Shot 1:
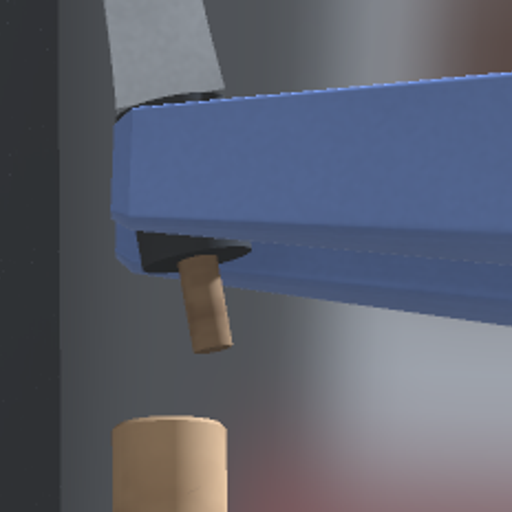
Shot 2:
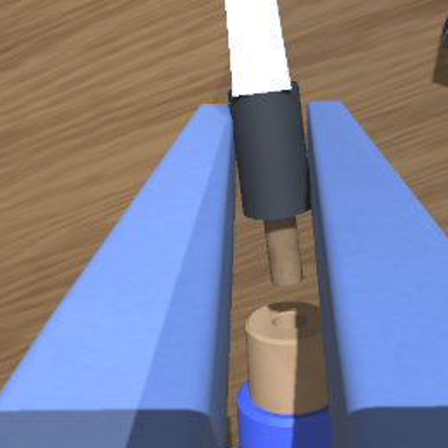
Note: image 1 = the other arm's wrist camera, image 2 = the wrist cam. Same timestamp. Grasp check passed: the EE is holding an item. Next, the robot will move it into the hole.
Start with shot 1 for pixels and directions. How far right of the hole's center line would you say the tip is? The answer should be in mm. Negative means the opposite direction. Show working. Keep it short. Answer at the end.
Tip at [213, 349], hole at [169, 426]
Gap along the axis ≈ 6.7 mm
Pushed straight in, it lands at [213, 425]
Its miss has a component of 44.7 px right
Scale that way ≈ 11.39 px/mm
Offset = 44.7 / 11.39 = 3.9 mm
=> 3.9
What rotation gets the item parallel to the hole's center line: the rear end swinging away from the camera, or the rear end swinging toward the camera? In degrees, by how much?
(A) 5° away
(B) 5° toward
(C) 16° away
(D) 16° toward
A
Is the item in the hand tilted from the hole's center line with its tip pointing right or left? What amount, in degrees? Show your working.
Tip at [213, 349]
20 mm back along its center line: [172, 123]
If it were straight, that would be at [211, 126]
The difference has a component of 38.5 px left
At about 11.38 px/mm, that's 38.5 / 11.38 = 3.4 mm
Its rear end leans asin(3.4 / 20) = 10° that way, so its tip points right
=> right, 10°
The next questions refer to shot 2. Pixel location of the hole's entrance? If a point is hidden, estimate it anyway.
[289, 320]
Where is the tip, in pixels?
[287, 280]
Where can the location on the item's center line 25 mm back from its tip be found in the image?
[258, 52]
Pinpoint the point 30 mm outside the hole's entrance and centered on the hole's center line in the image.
[278, 64]
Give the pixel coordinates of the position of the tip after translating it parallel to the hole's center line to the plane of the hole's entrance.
[289, 336]
